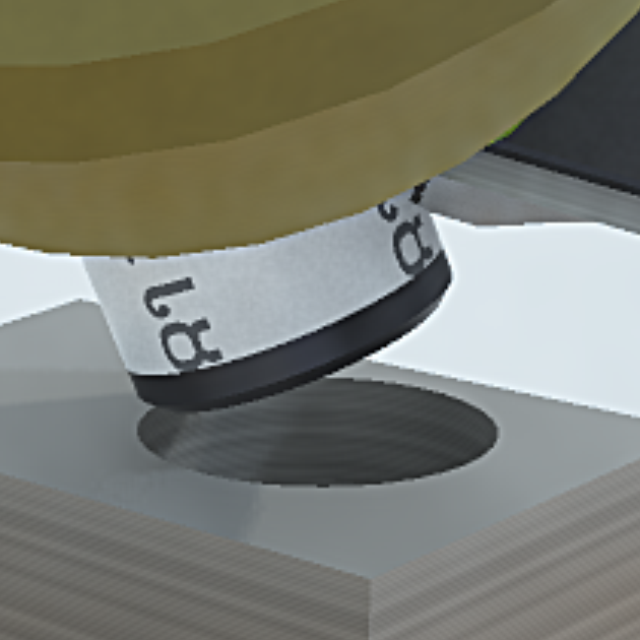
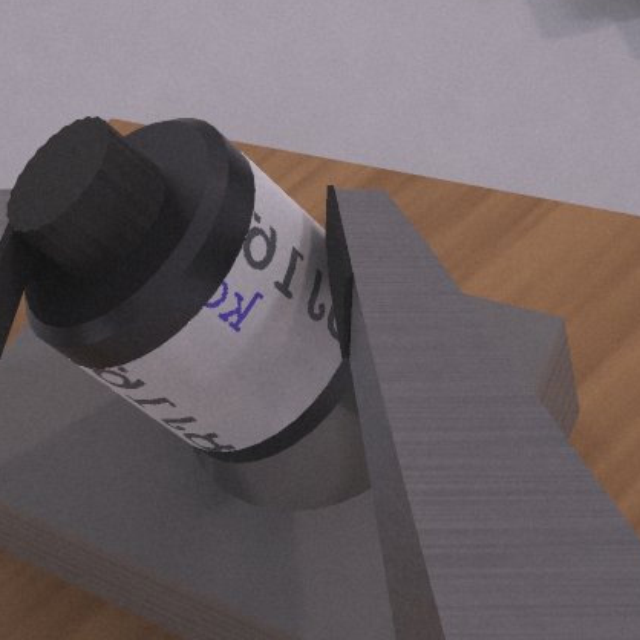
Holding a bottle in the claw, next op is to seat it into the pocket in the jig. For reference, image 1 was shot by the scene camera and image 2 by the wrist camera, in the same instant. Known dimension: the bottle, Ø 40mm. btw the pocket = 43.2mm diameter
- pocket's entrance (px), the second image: [308, 393]
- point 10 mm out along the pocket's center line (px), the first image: [316, 351]
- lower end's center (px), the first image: [297, 347]
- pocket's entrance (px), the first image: [314, 428]
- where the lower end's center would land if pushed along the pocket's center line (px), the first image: [295, 424]
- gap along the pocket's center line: 0.0099 m
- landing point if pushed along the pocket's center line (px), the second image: [294, 388]
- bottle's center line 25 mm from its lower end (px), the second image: [183, 274]
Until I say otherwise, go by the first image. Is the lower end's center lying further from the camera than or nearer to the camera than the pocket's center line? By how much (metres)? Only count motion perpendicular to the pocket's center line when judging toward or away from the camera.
0.0018 m further
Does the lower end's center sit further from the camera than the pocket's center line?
yes
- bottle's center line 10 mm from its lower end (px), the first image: [268, 274]
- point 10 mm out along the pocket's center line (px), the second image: [293, 357]
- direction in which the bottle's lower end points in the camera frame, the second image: [0.61, 0.61, 0.51]
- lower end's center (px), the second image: [279, 353]
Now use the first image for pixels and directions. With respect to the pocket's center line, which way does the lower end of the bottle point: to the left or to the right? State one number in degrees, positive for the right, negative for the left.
22
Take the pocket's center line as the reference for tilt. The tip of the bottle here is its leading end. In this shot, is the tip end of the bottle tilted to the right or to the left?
It's tilted to the right.
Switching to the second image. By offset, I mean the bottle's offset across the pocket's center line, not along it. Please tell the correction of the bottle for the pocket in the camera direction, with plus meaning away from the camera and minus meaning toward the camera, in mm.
-2.1 mm
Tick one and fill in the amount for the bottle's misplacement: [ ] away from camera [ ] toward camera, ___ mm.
Away from camera, 2.1 mm
